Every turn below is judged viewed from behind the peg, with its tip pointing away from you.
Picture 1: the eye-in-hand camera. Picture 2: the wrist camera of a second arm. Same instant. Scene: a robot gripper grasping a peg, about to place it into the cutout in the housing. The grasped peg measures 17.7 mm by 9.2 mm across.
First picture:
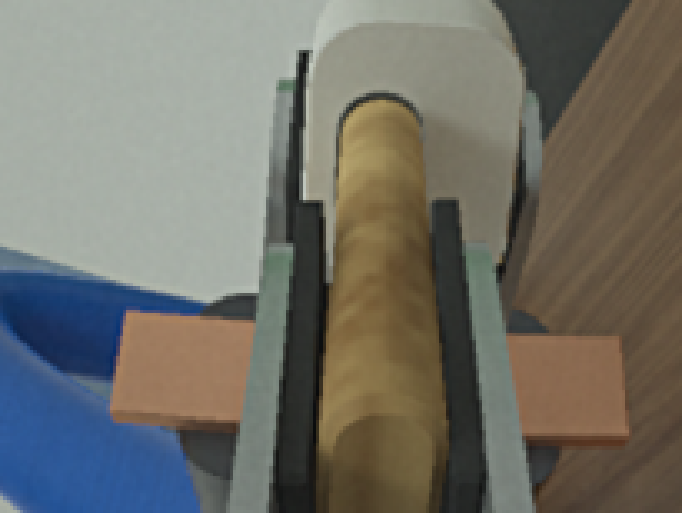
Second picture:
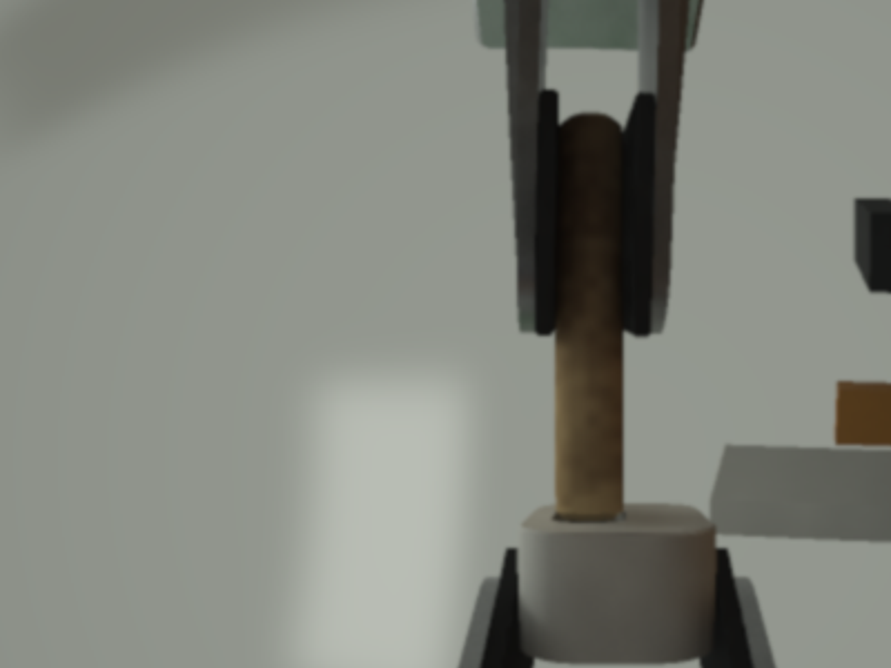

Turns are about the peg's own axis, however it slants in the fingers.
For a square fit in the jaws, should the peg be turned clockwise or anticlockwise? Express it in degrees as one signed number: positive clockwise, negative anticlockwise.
-4
